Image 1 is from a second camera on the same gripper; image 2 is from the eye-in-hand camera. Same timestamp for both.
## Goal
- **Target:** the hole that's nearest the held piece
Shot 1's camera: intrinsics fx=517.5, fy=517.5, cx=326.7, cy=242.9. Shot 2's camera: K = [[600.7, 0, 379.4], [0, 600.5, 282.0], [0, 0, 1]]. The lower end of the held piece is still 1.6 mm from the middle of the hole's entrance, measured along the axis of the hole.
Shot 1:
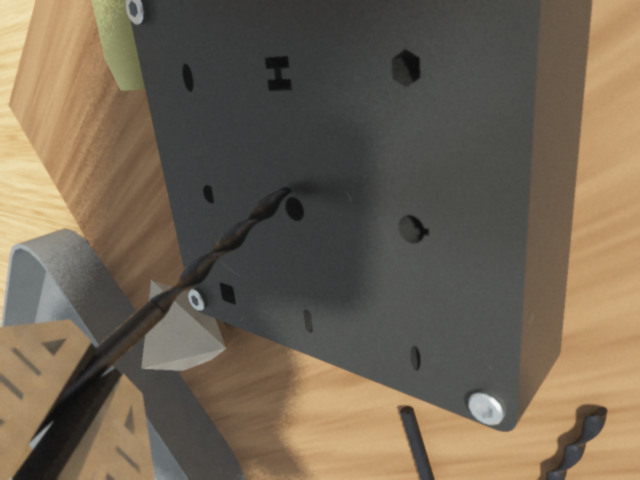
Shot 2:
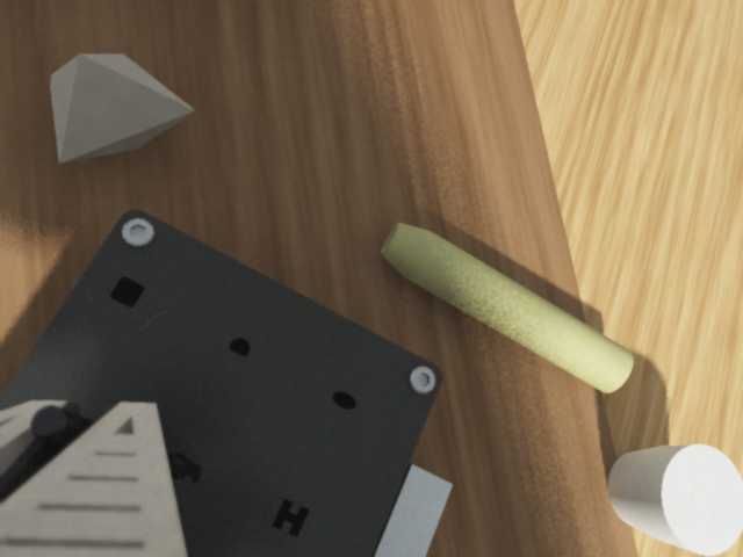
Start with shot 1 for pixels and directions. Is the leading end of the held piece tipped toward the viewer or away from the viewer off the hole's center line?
Toward
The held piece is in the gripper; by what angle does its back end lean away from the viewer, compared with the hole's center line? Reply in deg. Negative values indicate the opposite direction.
+10
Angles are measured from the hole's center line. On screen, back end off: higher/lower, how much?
Lower, 17°
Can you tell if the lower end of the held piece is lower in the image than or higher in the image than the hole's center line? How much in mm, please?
Higher, 4.4 mm
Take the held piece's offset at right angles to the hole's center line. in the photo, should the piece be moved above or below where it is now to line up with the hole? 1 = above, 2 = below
2
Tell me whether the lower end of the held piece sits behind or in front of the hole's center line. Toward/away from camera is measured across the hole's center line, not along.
In front
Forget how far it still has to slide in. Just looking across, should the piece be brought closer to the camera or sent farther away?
farther away
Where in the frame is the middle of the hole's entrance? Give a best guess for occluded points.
(294, 209)
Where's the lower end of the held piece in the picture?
(285, 190)
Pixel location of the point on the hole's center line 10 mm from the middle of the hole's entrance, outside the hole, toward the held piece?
(262, 223)
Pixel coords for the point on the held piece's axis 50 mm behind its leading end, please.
(97, 362)
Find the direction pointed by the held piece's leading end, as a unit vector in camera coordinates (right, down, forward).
[0.58, -0.62, 0.52]
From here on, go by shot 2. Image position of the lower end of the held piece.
(196, 473)
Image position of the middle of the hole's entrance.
(176, 466)
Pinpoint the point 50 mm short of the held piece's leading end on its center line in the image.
(103, 441)
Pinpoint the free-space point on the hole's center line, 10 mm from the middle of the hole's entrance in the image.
(175, 469)
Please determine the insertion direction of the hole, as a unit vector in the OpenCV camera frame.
[-0.30, 0.22, 0.93]
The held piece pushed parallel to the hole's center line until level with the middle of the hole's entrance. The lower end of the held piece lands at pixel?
(196, 473)
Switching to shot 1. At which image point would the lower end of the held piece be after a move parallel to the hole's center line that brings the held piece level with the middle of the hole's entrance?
(290, 188)
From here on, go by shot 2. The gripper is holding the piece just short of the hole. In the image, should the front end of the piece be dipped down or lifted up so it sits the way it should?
up
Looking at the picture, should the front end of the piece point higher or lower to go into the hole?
higher
